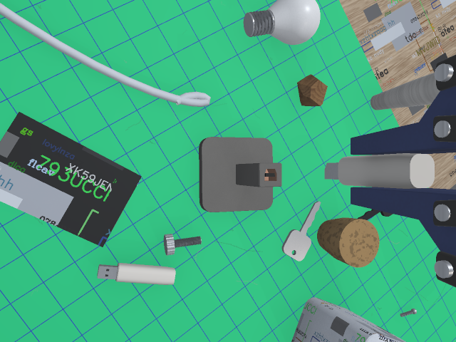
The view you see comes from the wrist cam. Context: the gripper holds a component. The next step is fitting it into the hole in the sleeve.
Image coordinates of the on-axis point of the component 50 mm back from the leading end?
(421, 170)
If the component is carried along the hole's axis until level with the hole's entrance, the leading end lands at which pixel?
(267, 170)
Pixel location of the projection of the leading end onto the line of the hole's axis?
(336, 176)
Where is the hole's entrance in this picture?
(270, 174)
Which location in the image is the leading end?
(331, 170)
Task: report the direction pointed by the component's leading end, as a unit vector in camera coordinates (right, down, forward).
[-0.33, 0.00, 0.94]
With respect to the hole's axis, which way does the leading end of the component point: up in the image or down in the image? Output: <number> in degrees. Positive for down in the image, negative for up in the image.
0
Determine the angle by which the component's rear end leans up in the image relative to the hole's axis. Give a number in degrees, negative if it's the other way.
0
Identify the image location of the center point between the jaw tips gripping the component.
(375, 171)
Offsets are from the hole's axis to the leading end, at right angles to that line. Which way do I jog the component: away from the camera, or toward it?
away
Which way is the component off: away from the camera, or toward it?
toward
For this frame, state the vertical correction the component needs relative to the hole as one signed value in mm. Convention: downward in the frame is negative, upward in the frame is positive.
-2.5 mm
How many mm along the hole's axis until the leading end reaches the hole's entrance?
68.8 mm
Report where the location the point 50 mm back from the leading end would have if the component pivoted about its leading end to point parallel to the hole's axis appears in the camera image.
(421, 170)
